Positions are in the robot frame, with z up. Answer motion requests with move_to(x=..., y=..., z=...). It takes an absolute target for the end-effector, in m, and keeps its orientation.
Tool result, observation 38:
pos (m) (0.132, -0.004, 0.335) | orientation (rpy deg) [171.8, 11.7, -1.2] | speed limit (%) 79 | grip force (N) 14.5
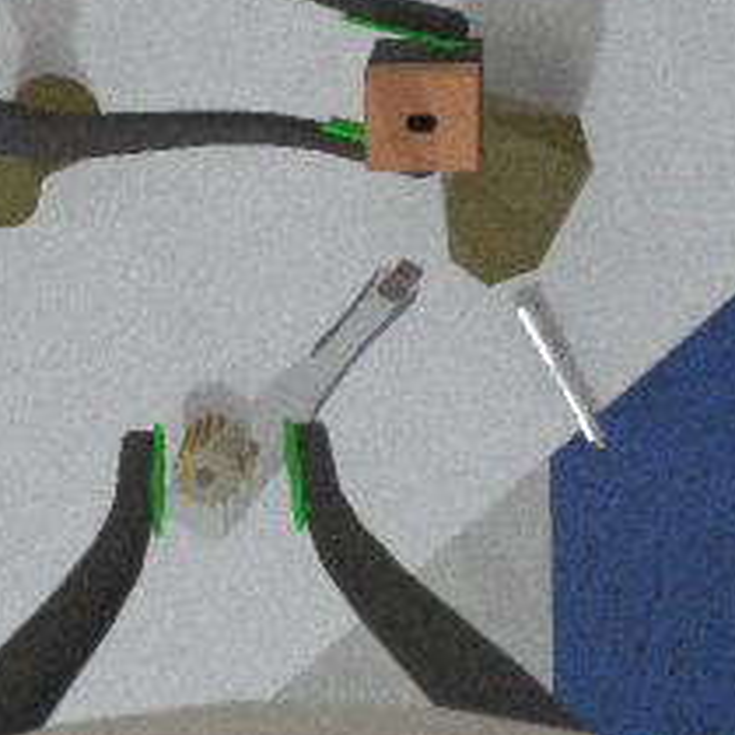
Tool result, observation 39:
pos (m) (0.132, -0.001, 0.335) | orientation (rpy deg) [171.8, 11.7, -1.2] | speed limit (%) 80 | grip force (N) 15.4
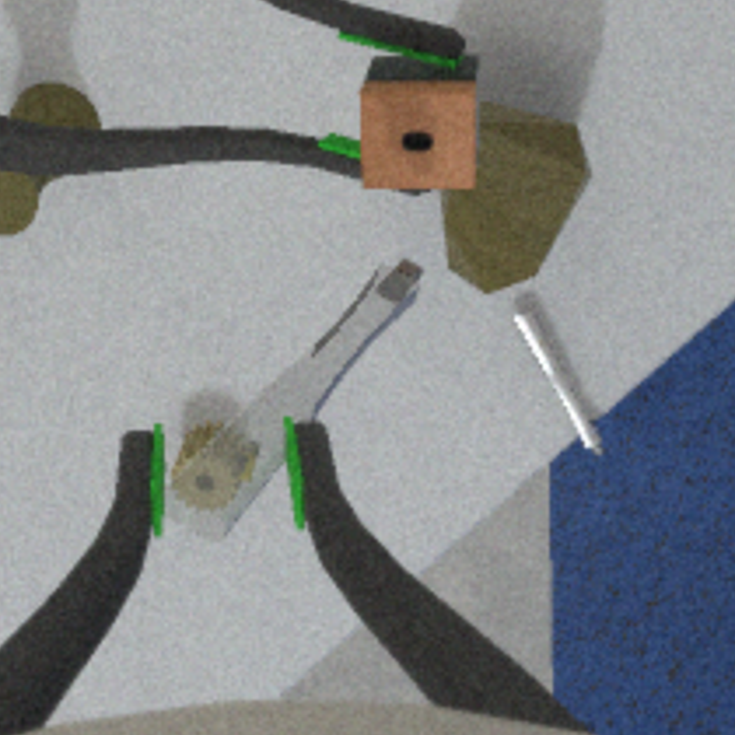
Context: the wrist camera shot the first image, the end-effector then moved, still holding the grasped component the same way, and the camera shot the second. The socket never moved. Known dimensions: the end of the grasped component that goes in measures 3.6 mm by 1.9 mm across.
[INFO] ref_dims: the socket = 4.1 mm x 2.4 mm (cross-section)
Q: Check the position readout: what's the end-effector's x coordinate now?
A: 0.132
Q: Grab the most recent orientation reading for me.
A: [171.8, 11.7, -1.2]
